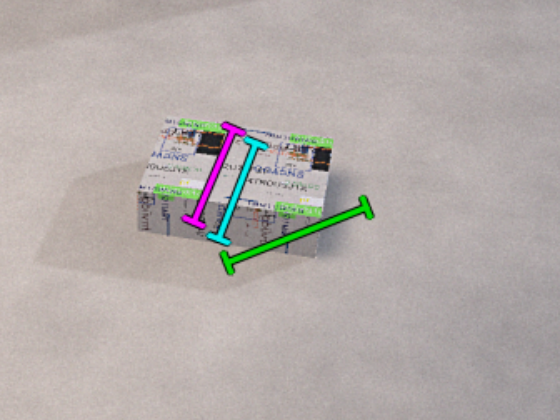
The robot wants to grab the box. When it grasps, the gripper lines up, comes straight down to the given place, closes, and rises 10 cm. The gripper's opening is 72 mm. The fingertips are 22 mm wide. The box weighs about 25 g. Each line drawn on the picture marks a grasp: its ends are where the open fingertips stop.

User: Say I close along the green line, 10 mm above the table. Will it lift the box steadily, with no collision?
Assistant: No
